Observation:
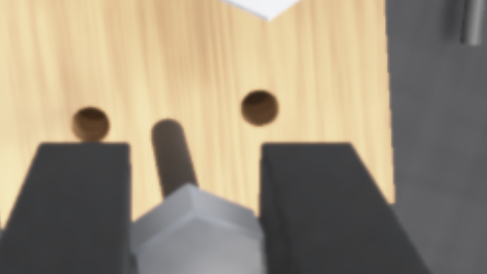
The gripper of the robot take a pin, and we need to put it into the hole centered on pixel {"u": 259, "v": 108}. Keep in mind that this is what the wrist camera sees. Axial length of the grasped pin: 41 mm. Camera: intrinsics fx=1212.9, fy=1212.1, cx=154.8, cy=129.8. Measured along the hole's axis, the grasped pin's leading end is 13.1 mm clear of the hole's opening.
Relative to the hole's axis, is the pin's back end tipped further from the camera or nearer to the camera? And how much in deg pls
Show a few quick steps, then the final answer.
Tip at [167, 134]
30 mm back along its center line: [190, 233]
If it were straight, that would be at [170, 218]
The difference has a component of 18.2 px further from the camera
At about 9.14 px/mm, that's 18.2 / 9.14 = 2.0 mm
Its back end leans asin(2.0 / 30) = 4° that way, so its tip points nearer to the camera
Final answer: 4 degrees further
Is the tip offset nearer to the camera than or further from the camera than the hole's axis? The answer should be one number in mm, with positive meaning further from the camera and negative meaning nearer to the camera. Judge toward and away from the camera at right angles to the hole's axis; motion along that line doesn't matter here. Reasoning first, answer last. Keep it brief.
Tip at [167, 134], hole at [259, 108]
Gap along the axis ≈ 13.1 mm
Pushed straight in, it lands at [166, 107]
Its miss has a component of 17.4 px nearer to the camera
Scale that way ≈ 7.05 px/mm
Offset = 17.4 / 7.05 = 2.5 mm
Final answer: -2.5
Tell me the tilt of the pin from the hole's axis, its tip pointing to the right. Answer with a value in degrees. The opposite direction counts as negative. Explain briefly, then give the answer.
Tip at [167, 134]
30 mm back along its center line: [190, 233]
If it were straight, that would be at [170, 218]
The difference has a component of 16.9 px to the right
At about 9.74 px/mm, that's 16.9 / 9.74 = 1.7 mm
Its back end leans asin(1.7 / 30) = 3° that way, so its tip points to the left
Final answer: -3
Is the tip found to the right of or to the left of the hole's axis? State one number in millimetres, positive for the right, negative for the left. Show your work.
Tip at [167, 134], hole at [259, 108]
Gap along the axis ≈ 13.1 mm
Pushed straight in, it lands at [166, 107]
Its miss has a component of 91.4 px to the left
Scale that way ≈ 7.34 px/mm
Offset = 91.4 / 7.34 = 12.5 mm
Final answer: -12.5
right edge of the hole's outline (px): [278, 105]
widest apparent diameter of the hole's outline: 38 px
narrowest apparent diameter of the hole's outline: 36 px
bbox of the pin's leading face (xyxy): [150, 118, 184, 150]
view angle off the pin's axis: 20 degrees
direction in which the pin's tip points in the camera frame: [-0.07, -0.33, 0.94]
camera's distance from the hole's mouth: 16.6 cm
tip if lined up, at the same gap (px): [267, 136]
